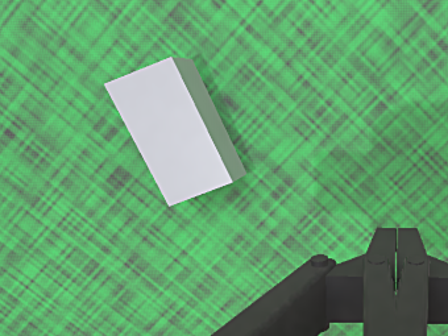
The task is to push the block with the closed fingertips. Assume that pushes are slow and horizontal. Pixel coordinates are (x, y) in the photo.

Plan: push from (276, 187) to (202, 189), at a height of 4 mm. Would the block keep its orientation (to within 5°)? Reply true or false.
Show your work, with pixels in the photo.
In the photo, it goes mostly left.
The center of mass is at (180, 132). Projected to the push's height, it's at (184, 131).
The push's line passes below the center of mass.
Pushing left, below the center of mass, turns it clockwise.
Answer: false
